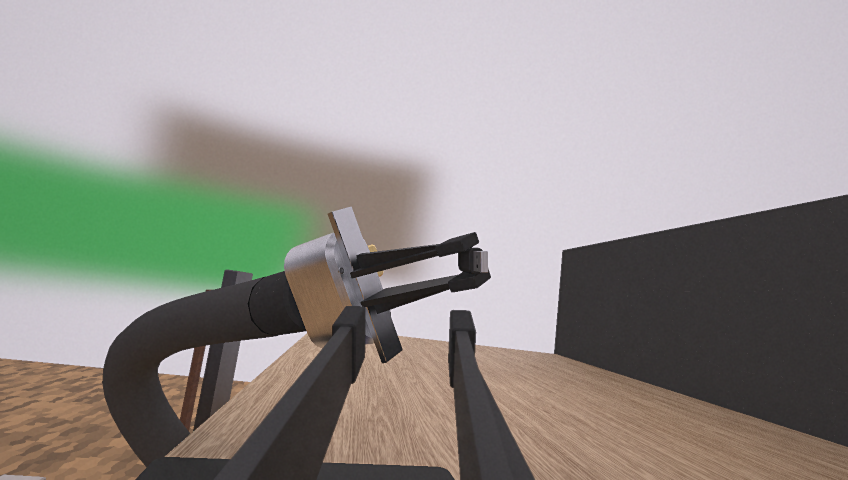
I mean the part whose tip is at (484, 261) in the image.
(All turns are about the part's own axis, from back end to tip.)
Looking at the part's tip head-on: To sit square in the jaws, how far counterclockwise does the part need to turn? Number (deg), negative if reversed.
+19
